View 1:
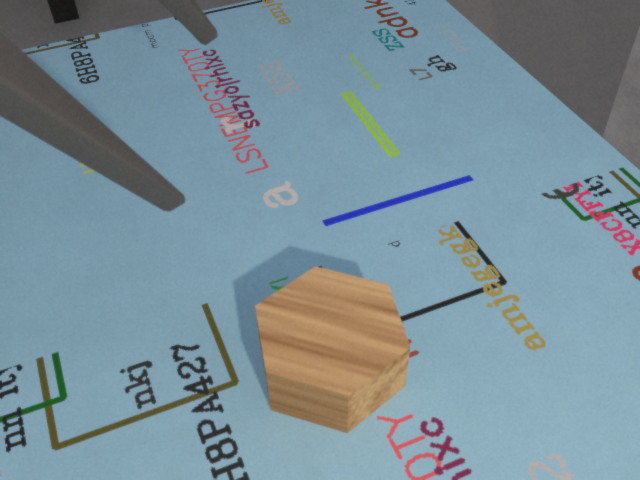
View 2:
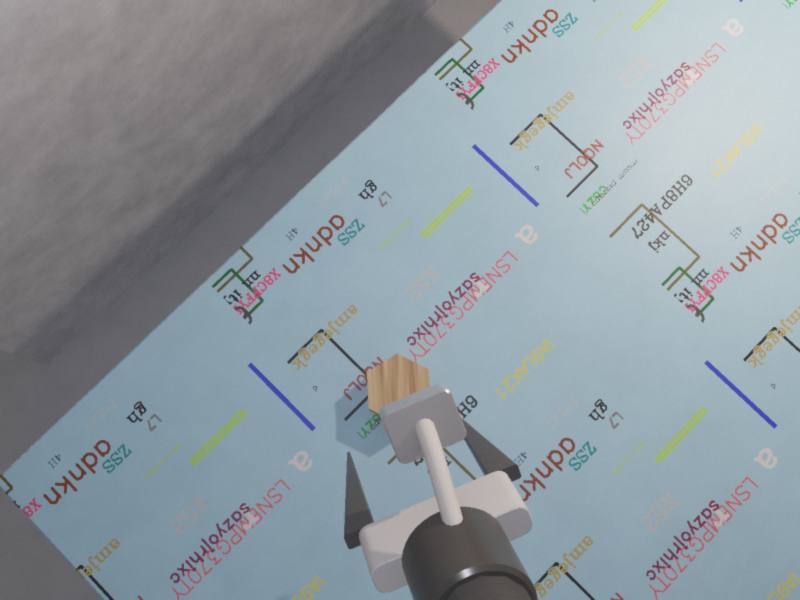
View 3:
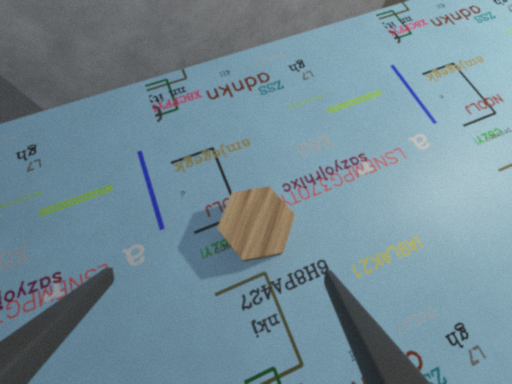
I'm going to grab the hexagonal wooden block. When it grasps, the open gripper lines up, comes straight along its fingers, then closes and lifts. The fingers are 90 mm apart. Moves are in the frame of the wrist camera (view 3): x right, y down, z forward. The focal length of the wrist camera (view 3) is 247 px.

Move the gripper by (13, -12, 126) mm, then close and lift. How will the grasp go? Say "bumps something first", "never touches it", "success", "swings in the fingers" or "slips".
success

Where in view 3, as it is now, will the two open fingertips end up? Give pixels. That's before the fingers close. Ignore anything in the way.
(205, 216) and (301, 217)

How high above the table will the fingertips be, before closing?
10 mm

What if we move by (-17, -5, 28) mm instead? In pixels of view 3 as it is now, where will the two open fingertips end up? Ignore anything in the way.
(112, 246) and (279, 248)

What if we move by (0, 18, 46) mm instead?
(156, 277) and (303, 279)

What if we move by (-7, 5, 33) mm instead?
(136, 263) and (296, 265)
